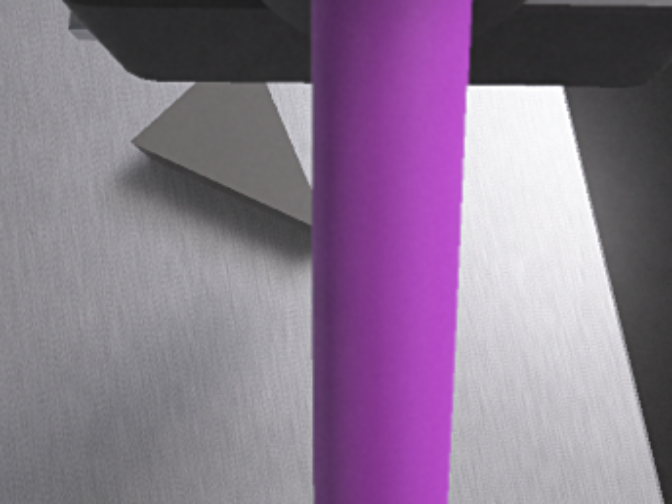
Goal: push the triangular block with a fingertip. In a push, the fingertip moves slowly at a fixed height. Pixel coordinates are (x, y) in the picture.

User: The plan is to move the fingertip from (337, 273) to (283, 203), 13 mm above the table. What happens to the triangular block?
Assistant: It slides, and turns counterclockwise by about 15° (seen from above).
